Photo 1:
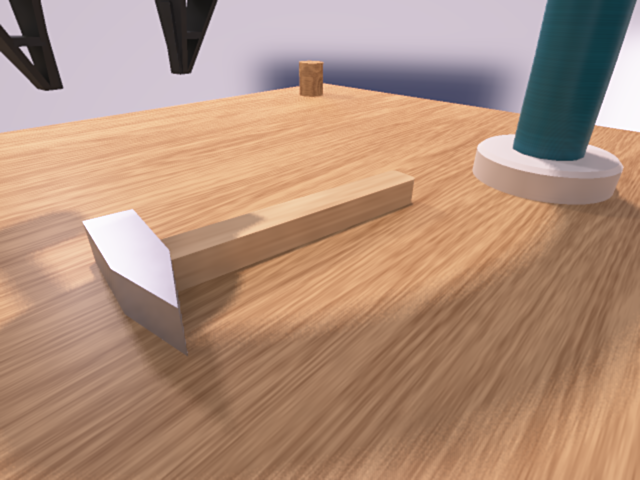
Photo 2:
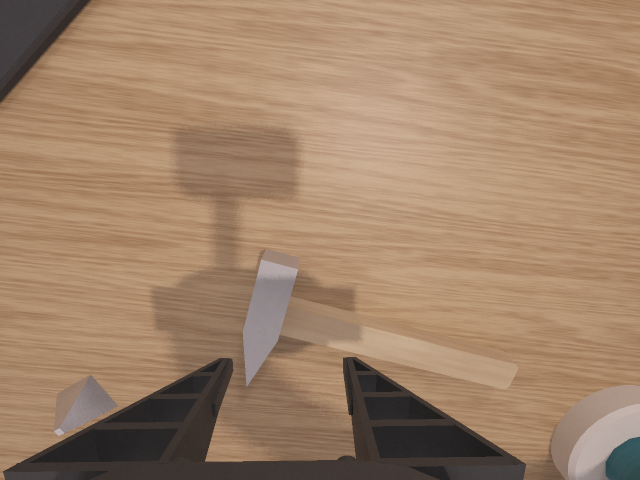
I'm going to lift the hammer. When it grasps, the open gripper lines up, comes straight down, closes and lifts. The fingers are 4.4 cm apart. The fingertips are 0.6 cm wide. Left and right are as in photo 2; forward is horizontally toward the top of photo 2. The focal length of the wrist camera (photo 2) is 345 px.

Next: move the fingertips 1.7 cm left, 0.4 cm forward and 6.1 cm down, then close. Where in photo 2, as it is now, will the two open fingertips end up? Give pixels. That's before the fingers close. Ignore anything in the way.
[227, 294] and [304, 294]

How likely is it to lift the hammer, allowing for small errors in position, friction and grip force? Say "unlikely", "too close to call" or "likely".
likely

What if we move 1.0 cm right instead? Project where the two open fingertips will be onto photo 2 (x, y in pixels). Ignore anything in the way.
[257, 364] and [367, 363]

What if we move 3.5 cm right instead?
[320, 363] and [429, 362]
